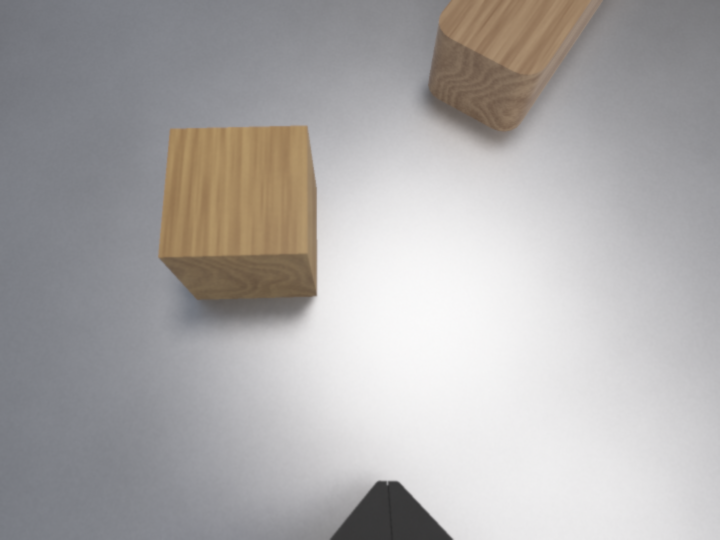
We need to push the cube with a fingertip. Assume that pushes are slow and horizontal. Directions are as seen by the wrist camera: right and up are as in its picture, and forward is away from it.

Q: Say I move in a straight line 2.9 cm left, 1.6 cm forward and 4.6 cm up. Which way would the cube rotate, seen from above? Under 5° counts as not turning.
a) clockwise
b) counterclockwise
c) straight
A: c

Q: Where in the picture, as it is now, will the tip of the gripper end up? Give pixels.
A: [259, 266]
